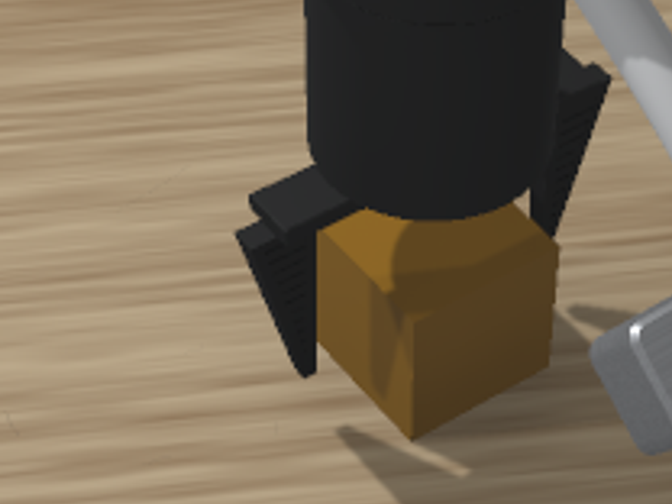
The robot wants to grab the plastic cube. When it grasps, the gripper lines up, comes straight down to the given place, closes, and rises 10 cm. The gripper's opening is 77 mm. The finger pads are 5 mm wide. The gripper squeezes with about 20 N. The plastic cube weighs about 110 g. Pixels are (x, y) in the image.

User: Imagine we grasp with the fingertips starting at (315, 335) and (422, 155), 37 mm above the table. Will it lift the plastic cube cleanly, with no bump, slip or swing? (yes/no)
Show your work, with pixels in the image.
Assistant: Way in: clear.
The fingers overlap it by 12 mm from their tips.
They meet a corner or a slope.
That's too steep for friction to hold.
Answer: no
